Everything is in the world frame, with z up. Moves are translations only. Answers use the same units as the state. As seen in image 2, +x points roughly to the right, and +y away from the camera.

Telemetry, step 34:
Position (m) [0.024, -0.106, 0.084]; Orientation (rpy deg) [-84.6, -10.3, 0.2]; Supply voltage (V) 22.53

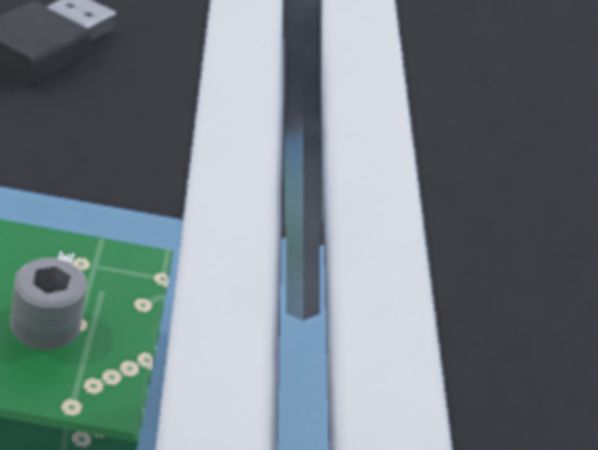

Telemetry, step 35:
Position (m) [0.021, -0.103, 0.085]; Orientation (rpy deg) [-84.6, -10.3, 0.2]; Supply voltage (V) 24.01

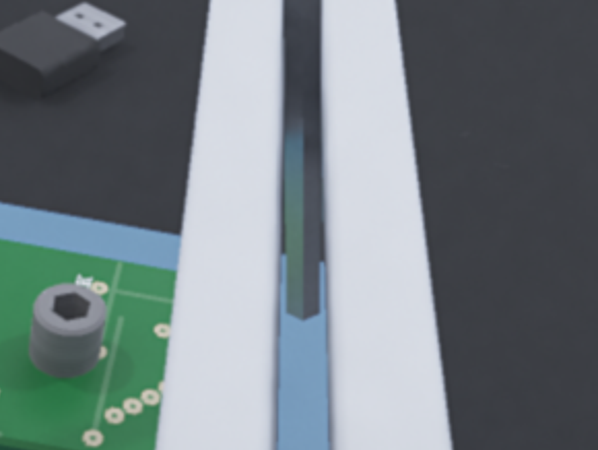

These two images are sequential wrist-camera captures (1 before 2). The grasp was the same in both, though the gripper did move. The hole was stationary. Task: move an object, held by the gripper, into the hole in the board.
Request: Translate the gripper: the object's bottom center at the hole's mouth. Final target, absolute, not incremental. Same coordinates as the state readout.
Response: [-0.003, -0.105, 0.082]
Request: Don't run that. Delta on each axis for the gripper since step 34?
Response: [-0.003, 0.003, 0.001]
